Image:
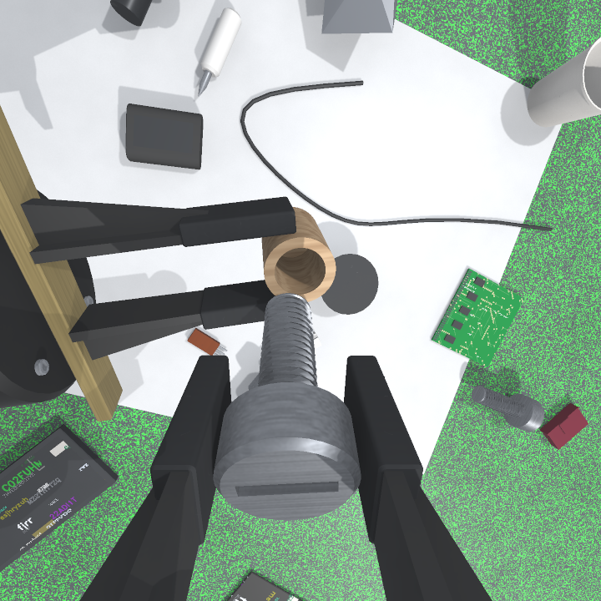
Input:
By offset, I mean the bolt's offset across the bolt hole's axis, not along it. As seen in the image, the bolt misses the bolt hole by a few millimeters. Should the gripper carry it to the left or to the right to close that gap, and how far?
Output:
To the right, 7 mm
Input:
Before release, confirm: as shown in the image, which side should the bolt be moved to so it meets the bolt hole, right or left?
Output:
Right
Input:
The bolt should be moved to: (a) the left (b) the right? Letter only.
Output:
b
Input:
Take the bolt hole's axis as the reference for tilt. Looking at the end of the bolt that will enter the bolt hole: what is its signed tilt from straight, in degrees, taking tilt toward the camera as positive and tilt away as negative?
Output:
4°
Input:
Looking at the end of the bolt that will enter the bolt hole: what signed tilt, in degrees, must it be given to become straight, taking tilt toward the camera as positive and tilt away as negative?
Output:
-4°
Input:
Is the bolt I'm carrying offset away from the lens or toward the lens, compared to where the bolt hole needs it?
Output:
It's offset away from the lens.
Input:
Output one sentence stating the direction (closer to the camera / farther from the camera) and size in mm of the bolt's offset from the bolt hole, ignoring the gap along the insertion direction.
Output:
The bolt is 13 mm farther from the camera.
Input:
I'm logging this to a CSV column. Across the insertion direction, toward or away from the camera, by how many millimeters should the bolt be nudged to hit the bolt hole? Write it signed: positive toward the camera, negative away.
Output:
13
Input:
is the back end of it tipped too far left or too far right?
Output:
left
